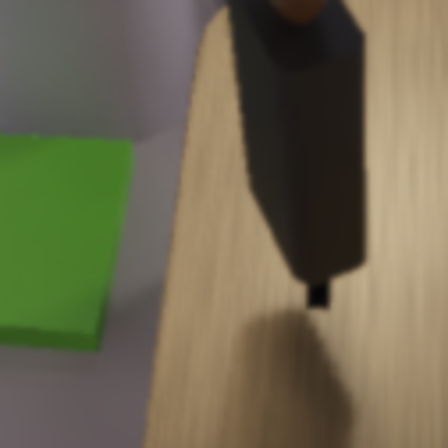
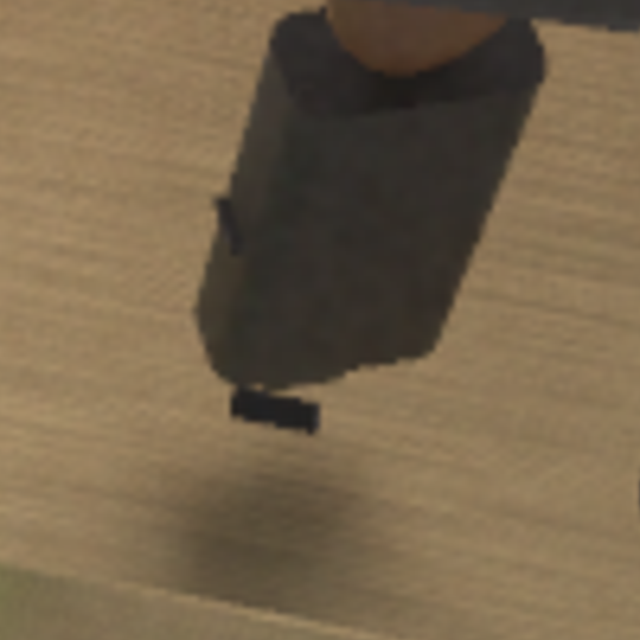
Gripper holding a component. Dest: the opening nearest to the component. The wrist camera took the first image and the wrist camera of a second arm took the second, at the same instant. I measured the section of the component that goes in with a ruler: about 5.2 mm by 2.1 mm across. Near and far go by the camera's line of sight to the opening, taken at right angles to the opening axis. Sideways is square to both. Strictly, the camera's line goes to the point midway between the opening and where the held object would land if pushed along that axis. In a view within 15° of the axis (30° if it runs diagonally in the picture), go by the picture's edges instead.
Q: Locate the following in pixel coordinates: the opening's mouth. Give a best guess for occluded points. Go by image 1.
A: (319, 285)
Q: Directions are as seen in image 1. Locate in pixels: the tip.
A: (309, 256)
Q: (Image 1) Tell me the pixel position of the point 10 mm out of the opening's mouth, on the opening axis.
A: (319, 224)
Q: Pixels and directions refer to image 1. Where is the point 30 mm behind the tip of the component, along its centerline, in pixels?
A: (293, 34)
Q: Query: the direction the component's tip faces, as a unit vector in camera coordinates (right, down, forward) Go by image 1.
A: [0.06, 0.73, 0.68]
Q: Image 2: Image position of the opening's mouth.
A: (275, 410)
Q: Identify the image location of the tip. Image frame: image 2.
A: (298, 373)
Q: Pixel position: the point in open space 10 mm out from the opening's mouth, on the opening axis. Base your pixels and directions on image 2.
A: (301, 322)
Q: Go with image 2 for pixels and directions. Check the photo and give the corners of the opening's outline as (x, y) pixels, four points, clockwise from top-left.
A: (234, 386), (320, 403), (316, 434), (229, 416)
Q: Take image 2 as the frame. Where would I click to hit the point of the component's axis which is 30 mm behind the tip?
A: (394, 92)
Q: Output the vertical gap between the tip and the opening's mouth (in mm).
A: 6 mm
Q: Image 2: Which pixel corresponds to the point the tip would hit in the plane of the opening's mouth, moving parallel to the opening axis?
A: (283, 423)
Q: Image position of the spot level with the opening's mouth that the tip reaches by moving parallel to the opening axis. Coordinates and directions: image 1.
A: (309, 291)
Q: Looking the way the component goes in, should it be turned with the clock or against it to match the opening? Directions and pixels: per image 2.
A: With it
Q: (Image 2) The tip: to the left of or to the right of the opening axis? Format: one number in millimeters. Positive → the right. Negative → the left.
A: +1
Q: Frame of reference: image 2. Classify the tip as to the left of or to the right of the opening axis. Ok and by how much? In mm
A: Right, 1 mm
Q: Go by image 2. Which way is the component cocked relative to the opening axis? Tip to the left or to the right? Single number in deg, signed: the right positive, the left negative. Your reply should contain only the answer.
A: -1
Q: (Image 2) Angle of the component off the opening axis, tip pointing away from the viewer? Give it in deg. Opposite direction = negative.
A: +2
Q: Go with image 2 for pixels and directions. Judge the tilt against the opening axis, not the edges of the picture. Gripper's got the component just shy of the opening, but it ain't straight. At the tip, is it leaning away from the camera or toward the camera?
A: Away
